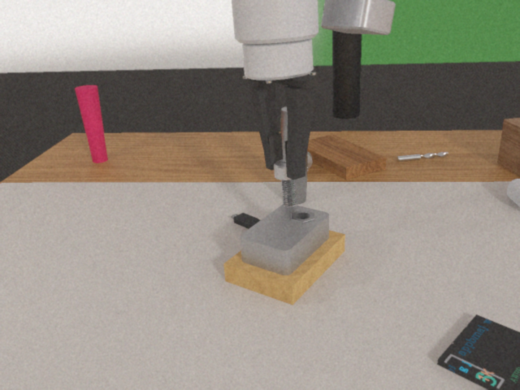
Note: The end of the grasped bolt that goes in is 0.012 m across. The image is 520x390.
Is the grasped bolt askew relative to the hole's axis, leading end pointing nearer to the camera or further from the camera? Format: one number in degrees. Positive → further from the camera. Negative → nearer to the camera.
-3
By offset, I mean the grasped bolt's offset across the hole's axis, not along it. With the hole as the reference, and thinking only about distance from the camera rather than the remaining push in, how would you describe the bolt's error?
Further from the camera than the target
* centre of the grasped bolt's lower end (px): (289, 204)
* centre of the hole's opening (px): (302, 215)
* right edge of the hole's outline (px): (310, 215)
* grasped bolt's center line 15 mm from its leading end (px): (288, 188)
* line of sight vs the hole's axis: 63°
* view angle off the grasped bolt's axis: 67°
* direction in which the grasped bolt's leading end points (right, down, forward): [0.07, 0.92, 0.38]
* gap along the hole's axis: 1 mm
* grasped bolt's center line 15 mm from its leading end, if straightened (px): (289, 189)
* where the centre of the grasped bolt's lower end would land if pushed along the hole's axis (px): (289, 206)
